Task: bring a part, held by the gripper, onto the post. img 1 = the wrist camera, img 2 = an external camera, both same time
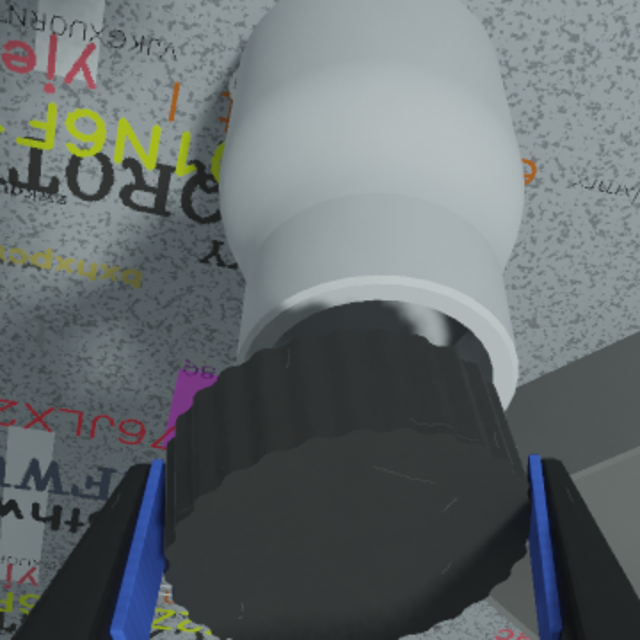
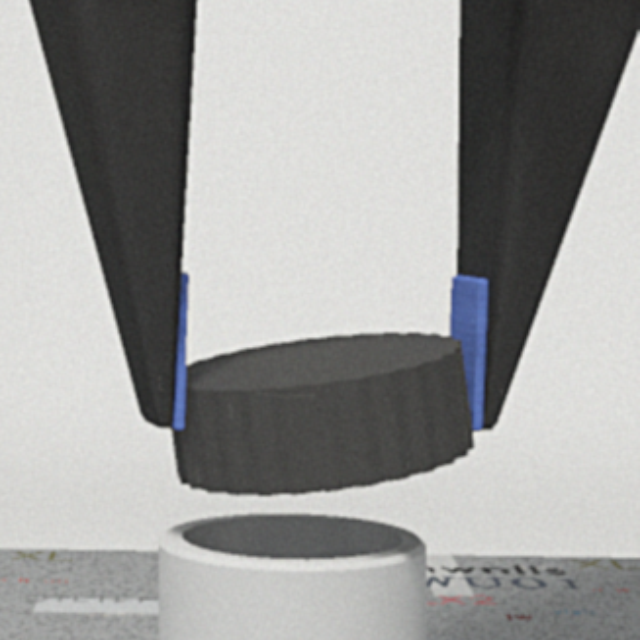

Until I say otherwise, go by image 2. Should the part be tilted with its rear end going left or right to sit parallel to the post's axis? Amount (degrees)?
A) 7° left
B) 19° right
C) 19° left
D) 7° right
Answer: D
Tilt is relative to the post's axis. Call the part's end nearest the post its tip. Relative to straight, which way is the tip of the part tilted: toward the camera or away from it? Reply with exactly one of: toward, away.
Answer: away
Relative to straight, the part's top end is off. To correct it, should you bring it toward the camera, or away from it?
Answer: away
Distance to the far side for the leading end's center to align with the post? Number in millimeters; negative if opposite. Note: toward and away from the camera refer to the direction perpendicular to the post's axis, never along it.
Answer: -1.8
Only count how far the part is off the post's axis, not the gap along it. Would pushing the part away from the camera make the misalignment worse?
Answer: Yes
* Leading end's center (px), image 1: (339,452)
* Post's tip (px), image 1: (377,385)
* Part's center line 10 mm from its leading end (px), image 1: (349,511)
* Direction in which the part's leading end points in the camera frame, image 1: [-0.18, -0.60, 0.78]
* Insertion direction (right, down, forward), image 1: [-0.04, -0.62, 0.79]
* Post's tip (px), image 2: (290,536)
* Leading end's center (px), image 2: (324,459)
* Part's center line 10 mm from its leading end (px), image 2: (316,398)
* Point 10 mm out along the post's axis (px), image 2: (290,475)
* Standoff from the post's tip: 12.4 mm
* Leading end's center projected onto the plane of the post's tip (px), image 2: (324,535)
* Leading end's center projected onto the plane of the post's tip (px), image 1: (340,385)
